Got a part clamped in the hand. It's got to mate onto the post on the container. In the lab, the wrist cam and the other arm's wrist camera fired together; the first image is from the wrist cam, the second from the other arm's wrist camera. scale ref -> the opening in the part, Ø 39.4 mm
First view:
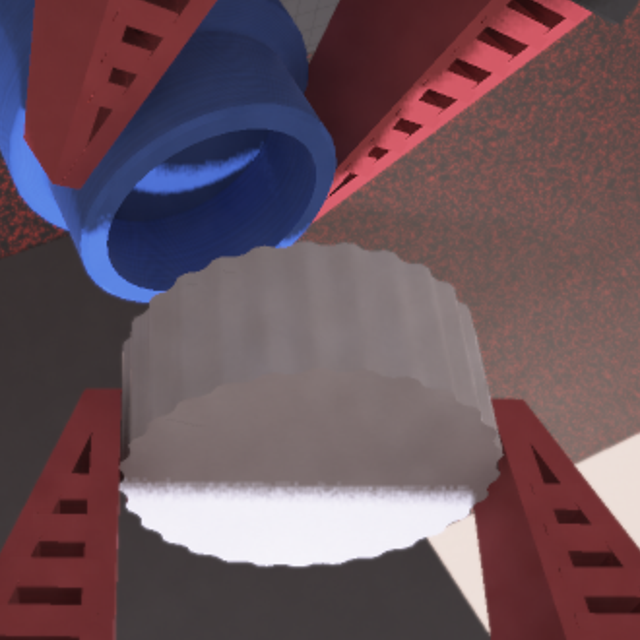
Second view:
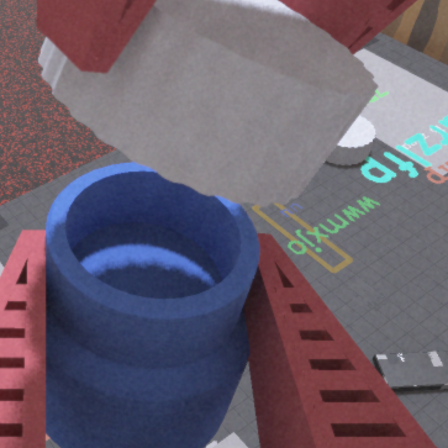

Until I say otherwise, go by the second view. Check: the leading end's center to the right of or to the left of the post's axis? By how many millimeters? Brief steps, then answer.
Leading end at (173, 111), post at (152, 229)
Gap along the axis ≈ 25.6 mm
Pushed straight on, it lands at (151, 229)
Its miss has a component of 1.2 px left
Scale that way ≈ 5.72 px/mm
Offset = 1.2 / 5.72 = 0.2 mm
=> left, 0.2 mm
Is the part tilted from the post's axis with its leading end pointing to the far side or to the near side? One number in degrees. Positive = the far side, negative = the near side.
-14
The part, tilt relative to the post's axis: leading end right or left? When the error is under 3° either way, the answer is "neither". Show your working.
Leading end at (173, 111)
10 mm back along its center line: (207, 52)
If it were straight, that would be at (185, 52)
The difference has a component of 21.9 px right
At about 7.21 px/mm, that's 21.9 / 7.21 = 3.0 mm
Its back end leans asin(3.0 / 10) = 17° that way, so its leading end points left
=> left
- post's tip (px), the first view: (213, 216)
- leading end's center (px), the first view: (296, 362)
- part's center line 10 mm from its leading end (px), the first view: (302, 429)
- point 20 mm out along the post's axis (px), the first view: (275, 328)
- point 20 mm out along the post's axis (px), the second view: (169, 140)
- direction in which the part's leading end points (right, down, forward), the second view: [-0.39, 0.76, 0.53]
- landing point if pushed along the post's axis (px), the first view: (215, 215)
